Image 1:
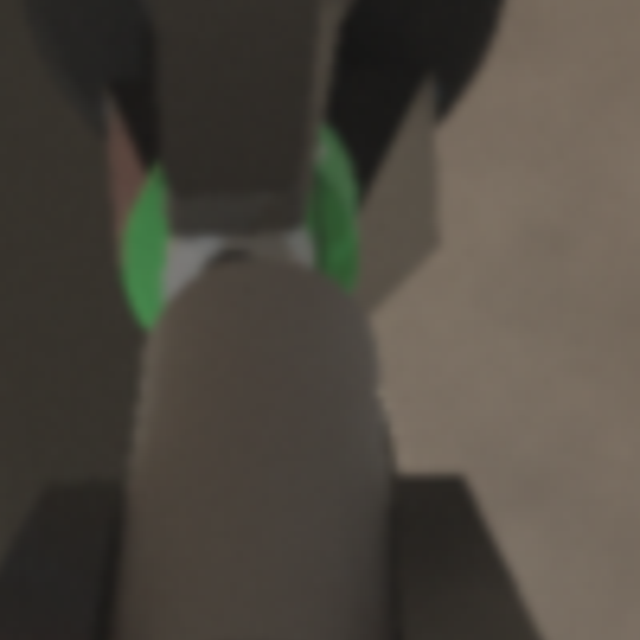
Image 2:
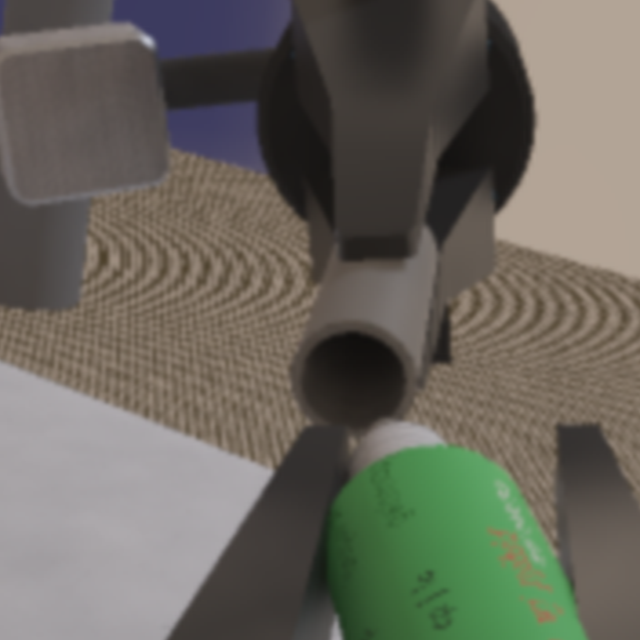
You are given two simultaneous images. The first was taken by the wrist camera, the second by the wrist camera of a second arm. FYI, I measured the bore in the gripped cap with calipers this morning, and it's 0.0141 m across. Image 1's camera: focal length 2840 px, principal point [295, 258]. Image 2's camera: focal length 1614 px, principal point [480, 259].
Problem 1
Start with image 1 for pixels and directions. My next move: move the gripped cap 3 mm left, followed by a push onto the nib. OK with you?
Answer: No. Swing the gripped cap's rear end 14 deg up in the image, pivoting on its leading end. Then make that move, and push it straight on.
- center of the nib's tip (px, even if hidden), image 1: [229, 309]
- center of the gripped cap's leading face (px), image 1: [262, 363]
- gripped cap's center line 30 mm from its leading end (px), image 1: [256, 562]
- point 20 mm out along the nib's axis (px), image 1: [219, 354]
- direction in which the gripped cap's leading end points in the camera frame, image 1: [0.00, -0.38, 0.93]
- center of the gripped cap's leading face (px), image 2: [353, 381]
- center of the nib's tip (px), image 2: [384, 434]
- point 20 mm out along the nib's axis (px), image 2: [360, 372]
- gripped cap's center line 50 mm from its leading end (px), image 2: [383, 264]
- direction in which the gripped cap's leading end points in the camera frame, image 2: [-0.02, 0.30, -0.95]
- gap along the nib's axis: 26 mm
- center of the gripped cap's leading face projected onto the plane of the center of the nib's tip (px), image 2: [383, 461]
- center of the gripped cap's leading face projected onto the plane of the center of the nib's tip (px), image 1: [270, 304]
